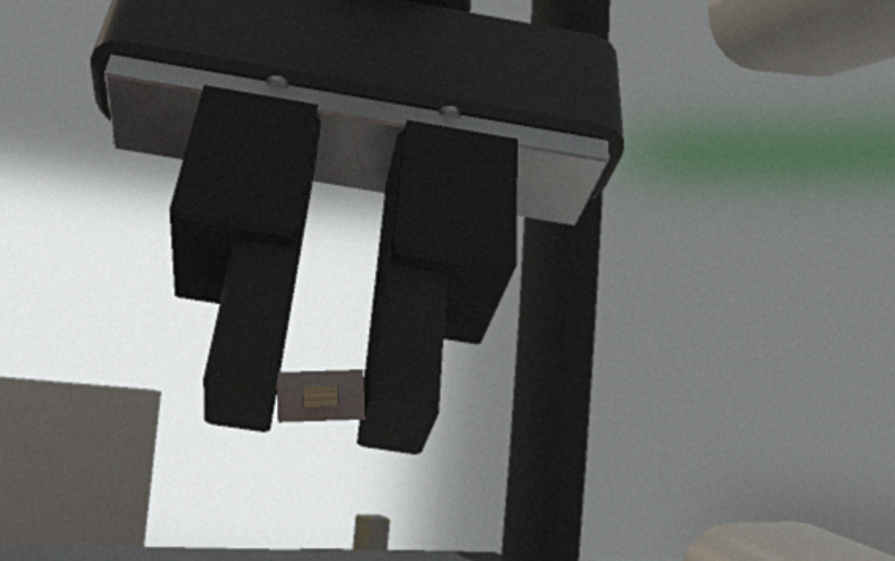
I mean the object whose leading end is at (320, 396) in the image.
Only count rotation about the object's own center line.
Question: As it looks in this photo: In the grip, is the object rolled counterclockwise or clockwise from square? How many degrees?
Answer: 10 degrees counterclockwise
